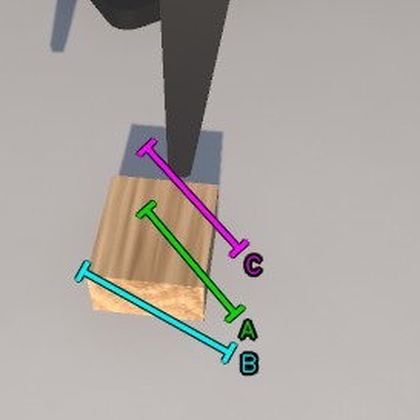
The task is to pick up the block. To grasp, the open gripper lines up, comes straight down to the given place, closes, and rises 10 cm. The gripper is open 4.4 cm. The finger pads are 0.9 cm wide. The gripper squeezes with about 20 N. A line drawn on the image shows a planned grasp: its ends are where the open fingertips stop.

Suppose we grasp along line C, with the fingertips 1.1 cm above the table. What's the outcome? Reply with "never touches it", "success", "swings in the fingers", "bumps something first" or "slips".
slips
